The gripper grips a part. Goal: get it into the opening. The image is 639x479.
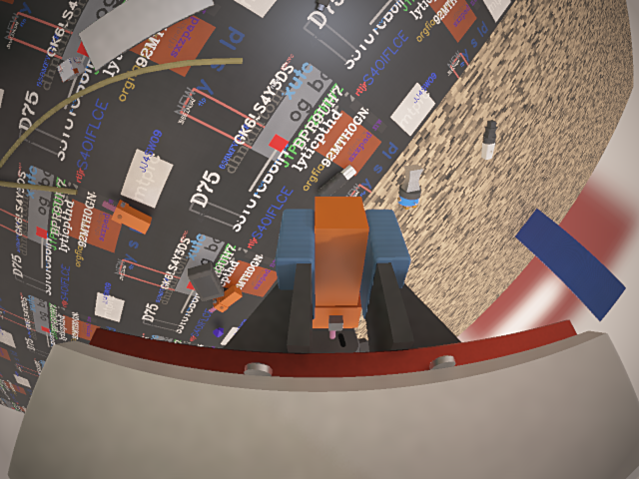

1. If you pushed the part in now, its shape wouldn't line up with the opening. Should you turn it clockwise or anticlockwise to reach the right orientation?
Turn it anticlockwise.
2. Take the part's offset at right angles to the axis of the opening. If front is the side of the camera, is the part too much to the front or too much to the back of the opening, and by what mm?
Too much to the front, 2 mm.
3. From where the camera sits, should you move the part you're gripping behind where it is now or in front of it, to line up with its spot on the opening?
Behind
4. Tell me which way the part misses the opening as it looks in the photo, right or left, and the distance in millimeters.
Left, 5 millimeters
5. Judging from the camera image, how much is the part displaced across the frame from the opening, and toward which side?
5 mm toward the left
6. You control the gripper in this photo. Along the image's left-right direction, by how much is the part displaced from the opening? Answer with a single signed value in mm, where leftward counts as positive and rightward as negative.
+5 mm
